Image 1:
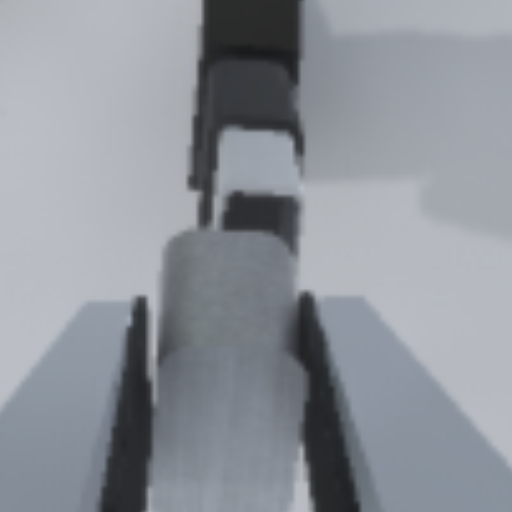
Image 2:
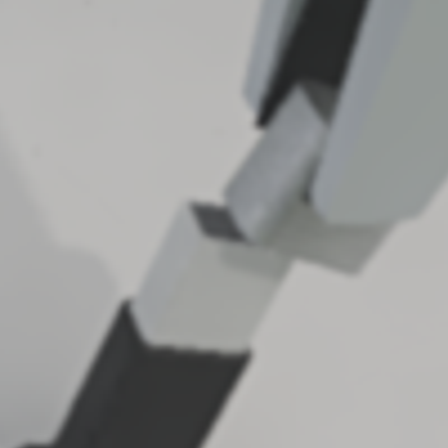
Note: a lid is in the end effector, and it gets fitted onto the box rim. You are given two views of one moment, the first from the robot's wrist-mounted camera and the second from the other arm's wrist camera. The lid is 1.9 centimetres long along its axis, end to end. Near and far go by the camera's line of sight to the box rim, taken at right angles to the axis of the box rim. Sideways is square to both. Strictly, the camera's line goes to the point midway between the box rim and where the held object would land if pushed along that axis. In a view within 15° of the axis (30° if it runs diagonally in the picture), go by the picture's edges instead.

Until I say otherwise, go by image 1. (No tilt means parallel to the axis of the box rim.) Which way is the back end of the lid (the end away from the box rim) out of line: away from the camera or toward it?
Away from the camera
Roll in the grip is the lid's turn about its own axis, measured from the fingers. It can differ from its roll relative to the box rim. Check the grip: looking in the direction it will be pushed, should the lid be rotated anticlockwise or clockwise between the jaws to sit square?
It should be rotated anticlockwise between the jaws.
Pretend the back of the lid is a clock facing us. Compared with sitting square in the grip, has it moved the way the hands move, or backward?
It has moved the way the hands move, 5°.
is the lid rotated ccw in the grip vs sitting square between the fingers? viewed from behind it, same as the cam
no
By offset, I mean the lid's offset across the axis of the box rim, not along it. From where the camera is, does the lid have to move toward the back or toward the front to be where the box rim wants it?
front
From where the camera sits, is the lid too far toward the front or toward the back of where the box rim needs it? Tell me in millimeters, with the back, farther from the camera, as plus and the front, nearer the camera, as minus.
+5.2 mm
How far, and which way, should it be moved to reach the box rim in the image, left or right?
3.8 mm right
